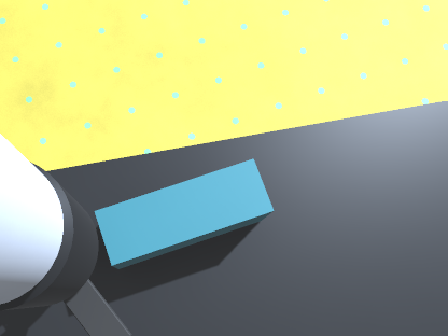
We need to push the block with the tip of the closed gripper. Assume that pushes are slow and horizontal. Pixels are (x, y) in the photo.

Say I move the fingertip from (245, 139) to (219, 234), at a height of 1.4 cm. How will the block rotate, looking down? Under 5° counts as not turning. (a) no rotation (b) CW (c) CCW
b
